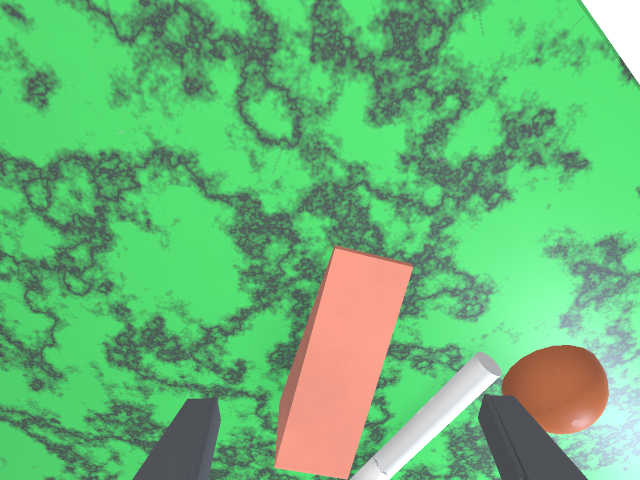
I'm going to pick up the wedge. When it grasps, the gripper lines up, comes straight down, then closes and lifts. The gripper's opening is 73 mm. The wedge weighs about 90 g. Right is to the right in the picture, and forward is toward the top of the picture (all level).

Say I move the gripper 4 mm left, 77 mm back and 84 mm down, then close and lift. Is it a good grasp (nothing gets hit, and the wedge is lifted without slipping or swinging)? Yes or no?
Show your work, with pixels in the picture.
Open fingertips: (257, 374) and (393, 373)
Their height above the table: 11 mm
Way in: clear.
The fingers overlap it by 21 mm from their tips.
Width at the pads: 43 mm
Once gripped, the pads press on it about 15° from head-on.
Weight: about 90 g
Center of mass: (331, 380), 1 mm horizontally from the middle of where it's gripped
The pads can hold that.
Answer: Yes

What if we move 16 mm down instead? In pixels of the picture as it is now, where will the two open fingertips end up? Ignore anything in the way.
(228, 366) and (463, 364)

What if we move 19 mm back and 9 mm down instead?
(231, 424) and (460, 422)

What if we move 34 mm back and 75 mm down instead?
(257, 324) and (413, 323)

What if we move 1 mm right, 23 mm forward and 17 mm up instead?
(197, 402) and (531, 398)

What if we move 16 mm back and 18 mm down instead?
(235, 393) and (453, 391)

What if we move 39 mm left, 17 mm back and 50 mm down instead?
(148, 331) and (332, 330)

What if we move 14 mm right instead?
(270, 407) and (530, 404)
